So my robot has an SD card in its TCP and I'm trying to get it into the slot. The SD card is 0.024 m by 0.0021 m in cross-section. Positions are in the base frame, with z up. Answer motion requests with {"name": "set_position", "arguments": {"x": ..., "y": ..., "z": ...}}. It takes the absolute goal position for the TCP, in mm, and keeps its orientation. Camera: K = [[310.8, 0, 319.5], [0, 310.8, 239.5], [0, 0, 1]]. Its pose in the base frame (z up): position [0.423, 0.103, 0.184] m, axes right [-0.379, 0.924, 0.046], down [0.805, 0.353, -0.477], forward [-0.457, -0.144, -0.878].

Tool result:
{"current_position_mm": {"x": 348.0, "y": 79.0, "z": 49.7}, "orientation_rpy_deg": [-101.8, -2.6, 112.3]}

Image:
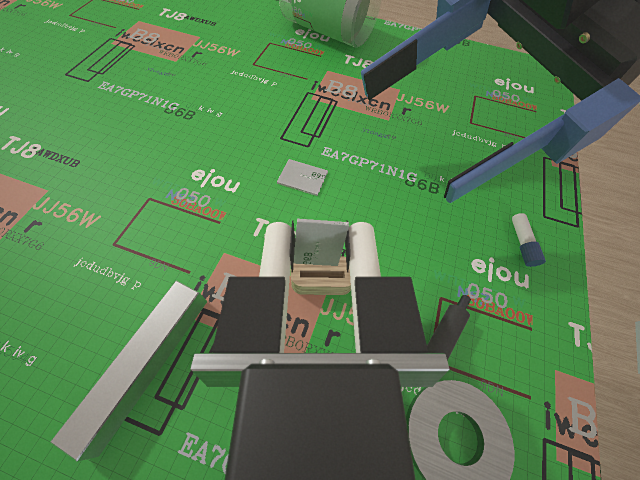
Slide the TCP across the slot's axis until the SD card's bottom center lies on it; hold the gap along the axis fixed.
{"name": "set_position", "arguments": {"x": 345.3, "y": 82.8, "z": 49.7}}

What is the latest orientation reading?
[-101.8, -2.6, 112.3]

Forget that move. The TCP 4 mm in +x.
{"name": "set_position", "arguments": {"x": 352.0, "y": 79.0, "z": 49.7}}
